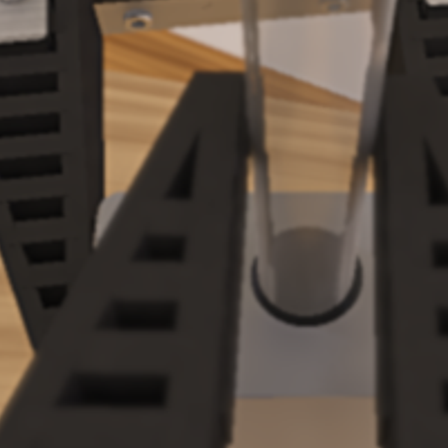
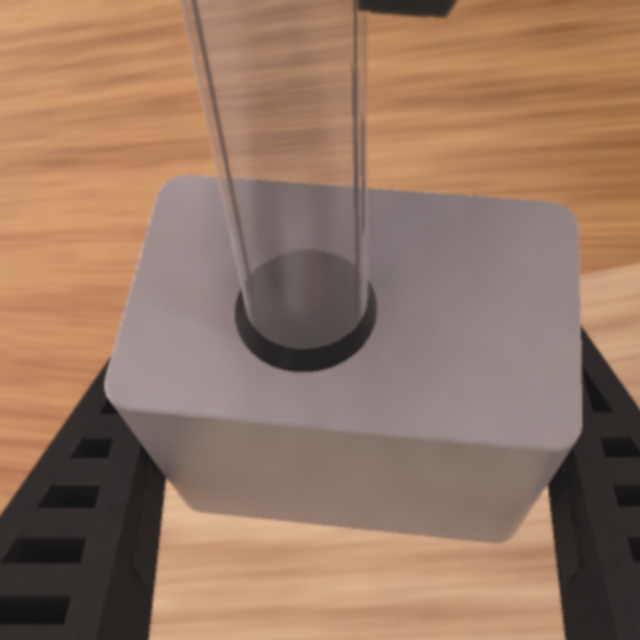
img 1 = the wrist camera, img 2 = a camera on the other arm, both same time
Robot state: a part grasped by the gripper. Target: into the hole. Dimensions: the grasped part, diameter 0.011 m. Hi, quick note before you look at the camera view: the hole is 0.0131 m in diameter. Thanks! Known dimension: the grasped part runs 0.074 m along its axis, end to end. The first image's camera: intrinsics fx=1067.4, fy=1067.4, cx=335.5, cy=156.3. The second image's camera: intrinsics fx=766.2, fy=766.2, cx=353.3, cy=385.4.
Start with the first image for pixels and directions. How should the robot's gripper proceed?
Swing the part's rear end 6 deg away from the viewer, pivoting on its tip. Then push it straight in.
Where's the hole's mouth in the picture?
(306, 275)
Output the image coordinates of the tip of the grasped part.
(305, 270)
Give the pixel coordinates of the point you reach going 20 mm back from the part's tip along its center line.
(309, 194)
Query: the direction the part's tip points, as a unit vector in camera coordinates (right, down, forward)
[-0.04, 0.46, 0.88]
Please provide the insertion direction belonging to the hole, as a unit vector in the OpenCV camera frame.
[-0.03, 0.56, 0.83]
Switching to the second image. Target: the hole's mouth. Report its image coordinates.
(305, 308)
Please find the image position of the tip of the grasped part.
(306, 298)
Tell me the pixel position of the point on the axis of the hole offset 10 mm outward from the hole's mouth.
(296, 243)
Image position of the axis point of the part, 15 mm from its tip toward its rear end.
(292, 170)
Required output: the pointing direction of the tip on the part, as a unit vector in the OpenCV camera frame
[0.01, 0.53, 0.85]
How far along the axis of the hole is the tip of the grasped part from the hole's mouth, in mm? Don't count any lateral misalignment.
1.5 mm
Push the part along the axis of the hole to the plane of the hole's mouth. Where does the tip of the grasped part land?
(307, 307)
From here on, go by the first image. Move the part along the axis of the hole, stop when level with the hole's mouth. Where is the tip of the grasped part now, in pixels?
(305, 276)
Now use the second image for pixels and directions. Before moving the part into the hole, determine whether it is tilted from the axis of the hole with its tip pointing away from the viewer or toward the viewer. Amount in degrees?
Toward, 6 deg
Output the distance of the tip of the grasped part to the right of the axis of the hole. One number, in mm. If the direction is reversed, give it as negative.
0.2
